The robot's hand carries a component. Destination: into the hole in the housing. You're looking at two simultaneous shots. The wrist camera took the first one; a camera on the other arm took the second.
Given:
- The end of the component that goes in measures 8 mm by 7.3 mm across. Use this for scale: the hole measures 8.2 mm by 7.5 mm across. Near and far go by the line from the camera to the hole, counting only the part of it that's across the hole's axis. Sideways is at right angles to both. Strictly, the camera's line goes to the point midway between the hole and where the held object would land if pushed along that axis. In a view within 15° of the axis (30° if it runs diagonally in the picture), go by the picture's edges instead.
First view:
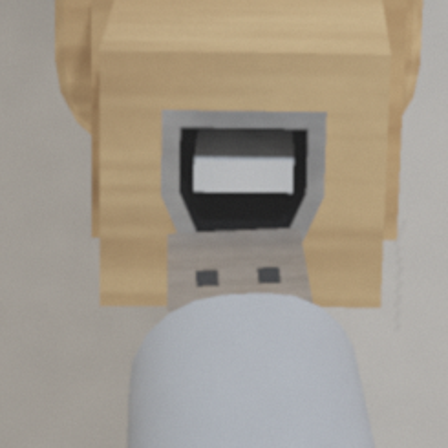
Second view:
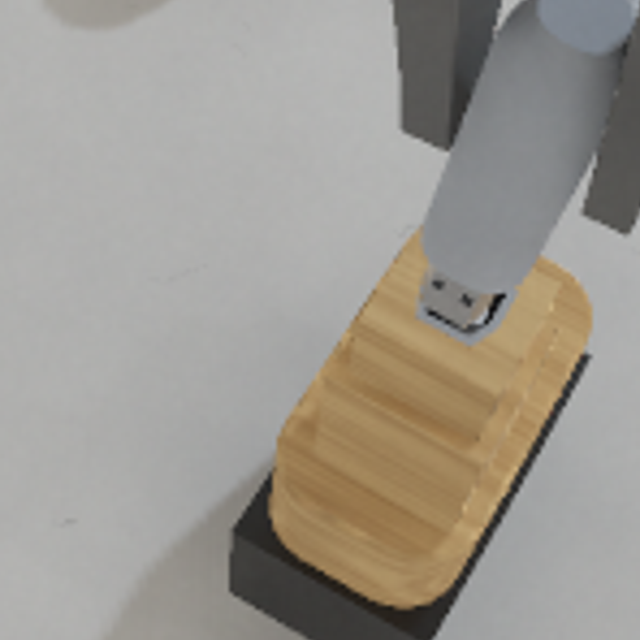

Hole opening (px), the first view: [243, 181]
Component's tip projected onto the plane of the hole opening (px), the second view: [446, 321]
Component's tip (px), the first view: [233, 283]
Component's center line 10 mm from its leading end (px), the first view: [241, 376]

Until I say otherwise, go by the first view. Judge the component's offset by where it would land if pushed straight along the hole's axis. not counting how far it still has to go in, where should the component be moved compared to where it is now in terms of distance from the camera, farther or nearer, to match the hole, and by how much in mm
nearer, 3.4 mm

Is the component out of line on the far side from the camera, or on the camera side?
On the far side from the camera, 3.4 mm.
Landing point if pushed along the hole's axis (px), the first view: [236, 230]
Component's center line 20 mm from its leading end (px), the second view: [500, 198]

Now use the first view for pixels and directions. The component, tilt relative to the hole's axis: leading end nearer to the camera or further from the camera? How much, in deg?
0°
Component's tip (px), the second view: [455, 292]

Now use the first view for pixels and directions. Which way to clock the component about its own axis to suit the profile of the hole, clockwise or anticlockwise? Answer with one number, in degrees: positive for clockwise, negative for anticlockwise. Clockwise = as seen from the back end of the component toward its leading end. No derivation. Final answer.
1

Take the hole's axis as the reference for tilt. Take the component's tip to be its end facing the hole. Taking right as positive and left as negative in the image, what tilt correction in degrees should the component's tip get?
5°
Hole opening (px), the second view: [462, 301]
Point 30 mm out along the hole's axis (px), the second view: [510, 148]
